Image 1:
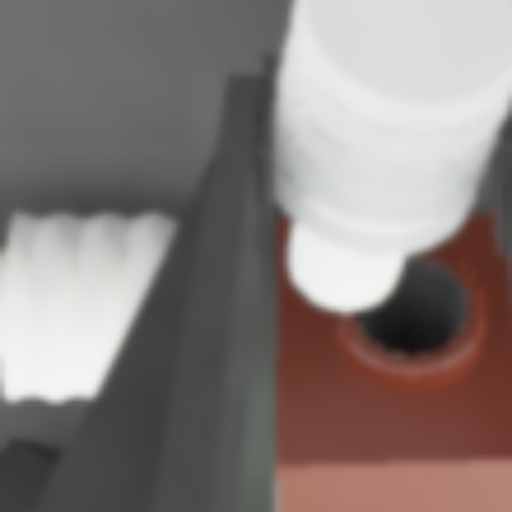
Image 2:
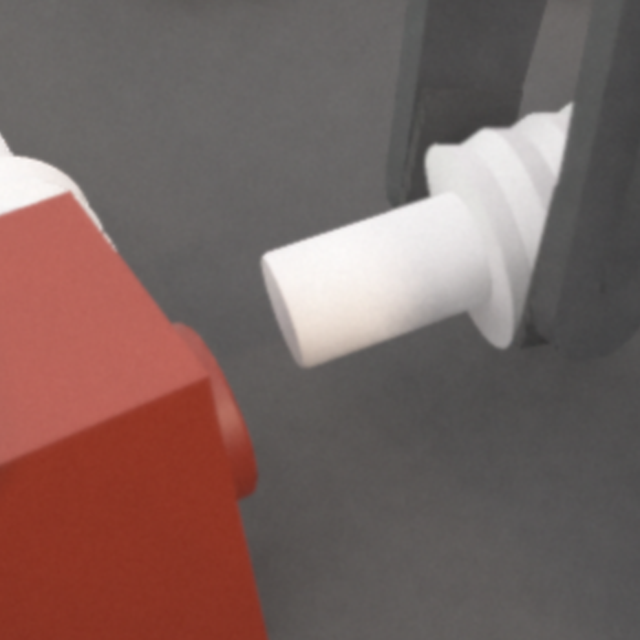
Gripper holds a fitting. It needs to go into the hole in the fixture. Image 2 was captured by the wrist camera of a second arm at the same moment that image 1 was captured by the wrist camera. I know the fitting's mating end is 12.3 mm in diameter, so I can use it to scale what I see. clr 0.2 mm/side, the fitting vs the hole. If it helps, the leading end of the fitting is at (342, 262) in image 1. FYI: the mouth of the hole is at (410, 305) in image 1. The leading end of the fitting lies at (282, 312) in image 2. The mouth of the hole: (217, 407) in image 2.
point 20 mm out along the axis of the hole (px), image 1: (414, 206)
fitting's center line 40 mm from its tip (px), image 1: (404, 51)
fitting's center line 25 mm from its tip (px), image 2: (505, 234)
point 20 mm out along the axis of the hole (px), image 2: (400, 327)
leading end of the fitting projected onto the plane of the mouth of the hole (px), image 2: (181, 354)
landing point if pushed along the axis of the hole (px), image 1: (343, 314)
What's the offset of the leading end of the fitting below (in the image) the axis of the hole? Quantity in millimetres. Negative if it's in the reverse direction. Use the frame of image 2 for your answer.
-6
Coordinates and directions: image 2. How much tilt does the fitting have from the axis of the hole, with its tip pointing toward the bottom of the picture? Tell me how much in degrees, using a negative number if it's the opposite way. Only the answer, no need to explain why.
-3
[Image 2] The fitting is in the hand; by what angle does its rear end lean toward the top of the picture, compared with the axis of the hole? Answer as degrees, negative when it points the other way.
-3
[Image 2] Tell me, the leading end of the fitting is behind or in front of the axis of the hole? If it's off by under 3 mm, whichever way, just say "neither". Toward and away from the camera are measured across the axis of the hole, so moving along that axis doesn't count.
behind
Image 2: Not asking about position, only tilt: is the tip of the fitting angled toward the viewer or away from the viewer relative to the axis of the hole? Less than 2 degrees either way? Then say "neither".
away
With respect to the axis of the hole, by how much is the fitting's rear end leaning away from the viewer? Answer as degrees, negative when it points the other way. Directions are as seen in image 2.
-9
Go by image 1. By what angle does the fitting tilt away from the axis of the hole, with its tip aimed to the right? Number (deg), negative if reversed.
-9
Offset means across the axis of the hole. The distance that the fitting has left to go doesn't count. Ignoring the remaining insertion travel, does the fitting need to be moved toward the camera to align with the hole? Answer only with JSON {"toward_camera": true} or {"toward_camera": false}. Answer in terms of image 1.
{"toward_camera": false}
